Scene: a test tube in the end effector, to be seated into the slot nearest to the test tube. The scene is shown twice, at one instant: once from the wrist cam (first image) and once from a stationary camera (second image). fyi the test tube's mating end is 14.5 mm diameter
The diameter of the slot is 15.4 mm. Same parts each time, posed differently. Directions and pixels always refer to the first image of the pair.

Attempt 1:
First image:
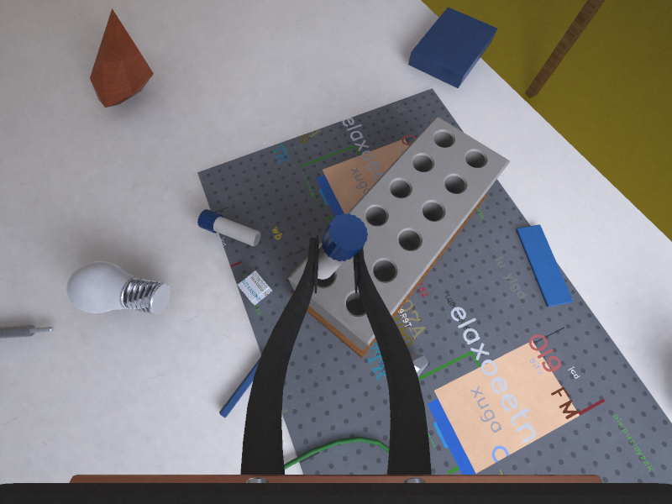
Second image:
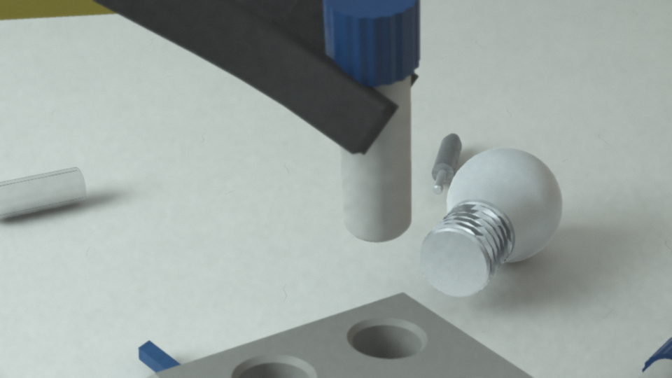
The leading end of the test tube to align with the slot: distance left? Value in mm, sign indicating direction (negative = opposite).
-0.6
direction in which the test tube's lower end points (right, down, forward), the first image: [-0.26, 0.33, 0.91]

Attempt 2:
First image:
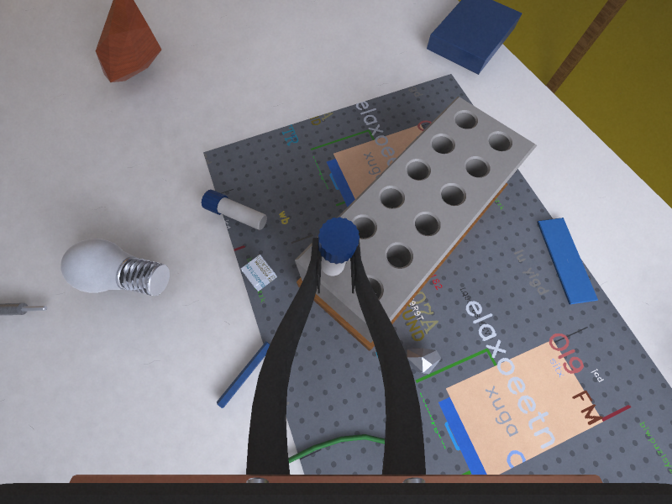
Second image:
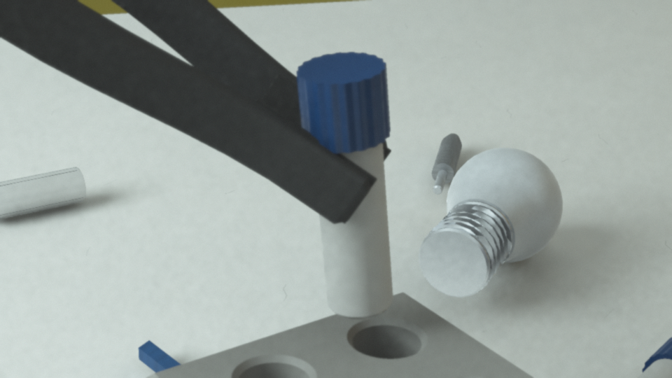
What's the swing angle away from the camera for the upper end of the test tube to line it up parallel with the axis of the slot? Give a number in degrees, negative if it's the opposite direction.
5
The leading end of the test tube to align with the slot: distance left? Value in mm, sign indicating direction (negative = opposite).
-0.5
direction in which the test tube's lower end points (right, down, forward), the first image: [-0.06, 0.26, 0.96]

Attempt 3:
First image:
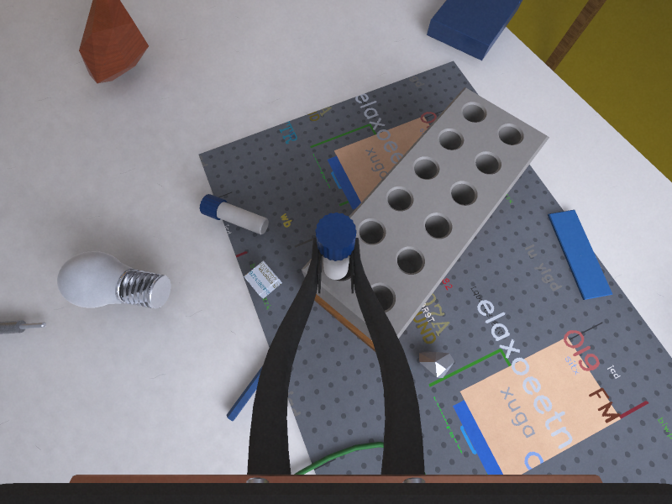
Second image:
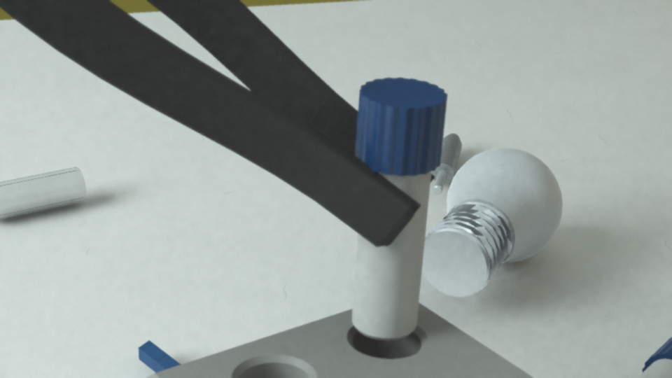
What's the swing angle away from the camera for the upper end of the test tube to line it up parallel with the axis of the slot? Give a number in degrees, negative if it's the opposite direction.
-2
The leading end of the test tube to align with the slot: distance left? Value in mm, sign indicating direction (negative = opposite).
-3.3
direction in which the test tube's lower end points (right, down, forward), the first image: [0.00, 0.35, 0.94]

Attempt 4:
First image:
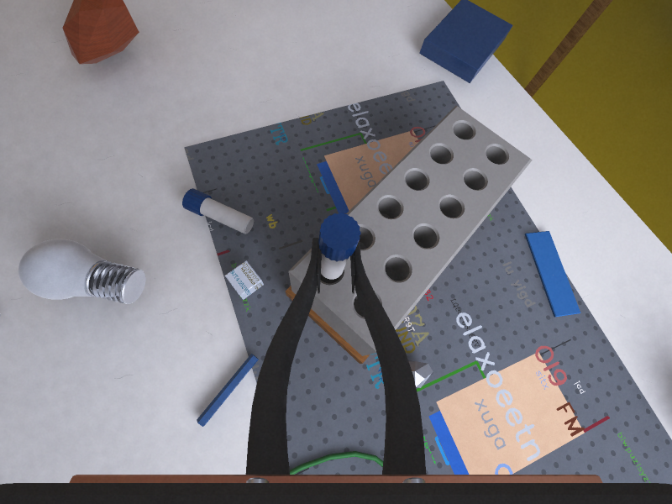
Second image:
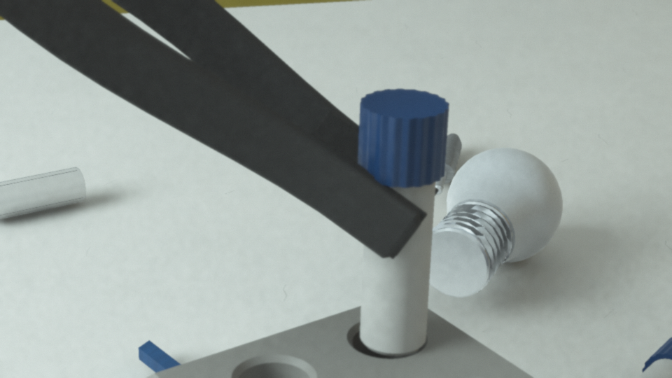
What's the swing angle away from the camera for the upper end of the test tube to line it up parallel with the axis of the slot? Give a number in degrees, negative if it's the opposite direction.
0
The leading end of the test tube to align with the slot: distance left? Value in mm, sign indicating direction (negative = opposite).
0.7
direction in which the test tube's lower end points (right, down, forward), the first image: [-0.09, 0.34, 0.94]

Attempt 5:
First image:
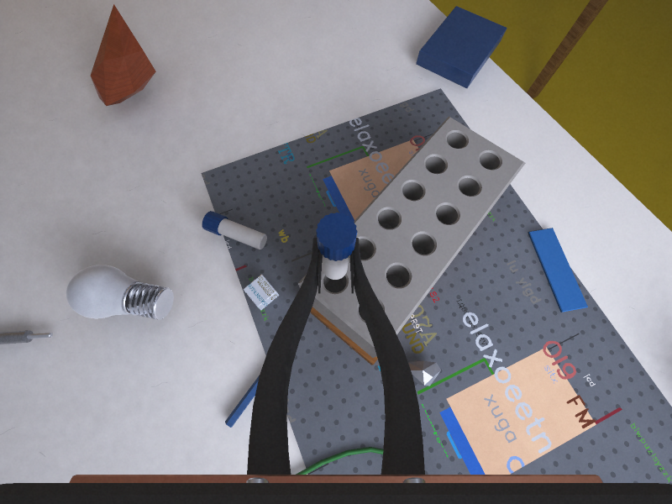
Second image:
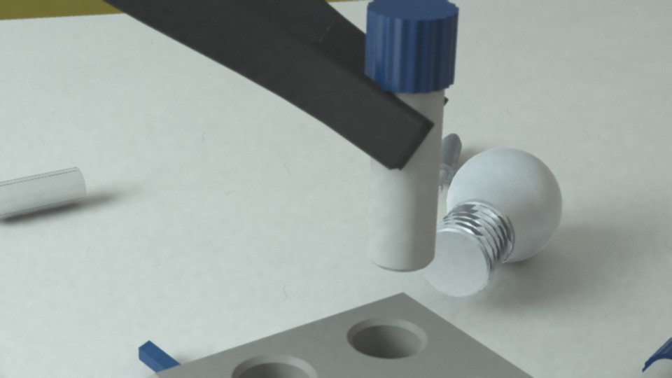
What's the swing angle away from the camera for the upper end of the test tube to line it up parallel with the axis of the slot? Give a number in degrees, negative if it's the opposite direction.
0
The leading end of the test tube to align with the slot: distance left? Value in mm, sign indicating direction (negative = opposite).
0.0
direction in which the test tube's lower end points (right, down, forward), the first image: [-0.01, 0.35, 0.94]
